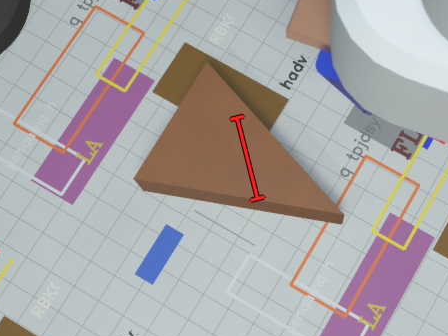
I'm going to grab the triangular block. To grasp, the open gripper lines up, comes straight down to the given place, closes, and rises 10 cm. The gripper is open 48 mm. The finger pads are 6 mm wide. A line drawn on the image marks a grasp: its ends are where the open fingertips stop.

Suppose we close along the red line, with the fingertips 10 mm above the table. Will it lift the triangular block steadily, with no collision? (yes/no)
no
